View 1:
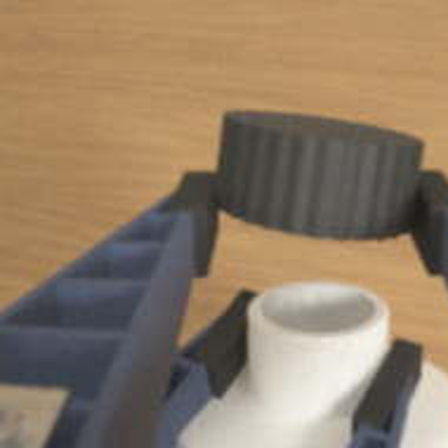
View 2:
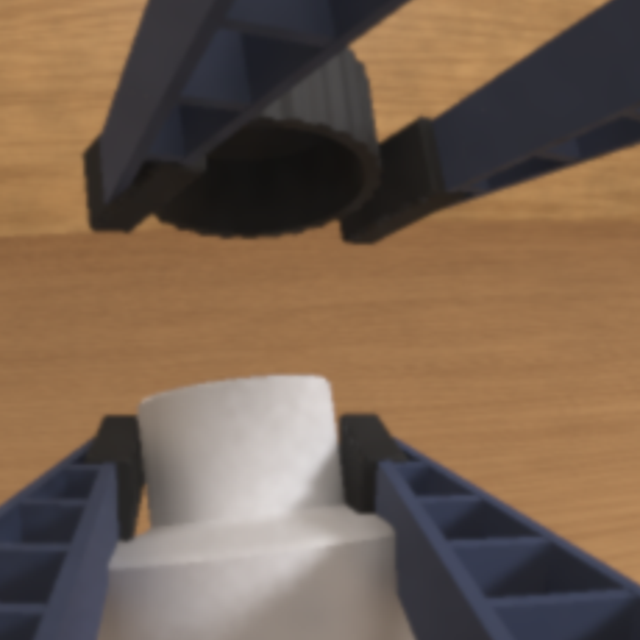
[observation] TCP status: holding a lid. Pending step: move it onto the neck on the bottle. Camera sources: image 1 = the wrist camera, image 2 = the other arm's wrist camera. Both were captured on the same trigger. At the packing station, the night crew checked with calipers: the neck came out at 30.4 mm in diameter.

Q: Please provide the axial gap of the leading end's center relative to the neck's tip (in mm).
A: 27.5
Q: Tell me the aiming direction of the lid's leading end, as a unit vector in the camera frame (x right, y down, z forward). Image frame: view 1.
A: [-0.14, 0.99, 0.10]
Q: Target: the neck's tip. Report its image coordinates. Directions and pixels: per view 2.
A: (233,393)
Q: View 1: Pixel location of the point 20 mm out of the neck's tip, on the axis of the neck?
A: (319,220)
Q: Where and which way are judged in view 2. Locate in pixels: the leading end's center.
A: (256,185)
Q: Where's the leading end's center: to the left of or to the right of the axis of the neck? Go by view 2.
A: Right
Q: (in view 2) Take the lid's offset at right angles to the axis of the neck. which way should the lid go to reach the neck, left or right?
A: left
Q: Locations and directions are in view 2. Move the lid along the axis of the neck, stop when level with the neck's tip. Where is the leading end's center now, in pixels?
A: (282,370)
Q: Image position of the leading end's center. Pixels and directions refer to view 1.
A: (311,213)
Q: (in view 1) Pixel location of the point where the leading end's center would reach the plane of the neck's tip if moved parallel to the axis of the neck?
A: (310,346)
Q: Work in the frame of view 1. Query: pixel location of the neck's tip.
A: (318,307)
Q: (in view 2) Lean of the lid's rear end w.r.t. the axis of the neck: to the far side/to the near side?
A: Far side
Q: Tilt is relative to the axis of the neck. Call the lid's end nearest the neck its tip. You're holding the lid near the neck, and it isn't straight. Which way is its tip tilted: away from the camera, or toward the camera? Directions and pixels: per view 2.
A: toward
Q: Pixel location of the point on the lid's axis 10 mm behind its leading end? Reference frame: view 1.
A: (319,159)
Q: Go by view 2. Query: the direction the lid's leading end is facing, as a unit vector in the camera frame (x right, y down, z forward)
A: [0.03, 0.95, -0.31]
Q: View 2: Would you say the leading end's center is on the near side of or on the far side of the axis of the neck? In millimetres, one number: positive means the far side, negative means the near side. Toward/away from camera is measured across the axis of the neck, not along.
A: -16.8
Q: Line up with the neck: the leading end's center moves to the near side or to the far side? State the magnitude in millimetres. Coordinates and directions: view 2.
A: 16.8 mm to the far side
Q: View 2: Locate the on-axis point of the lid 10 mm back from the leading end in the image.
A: (252,127)
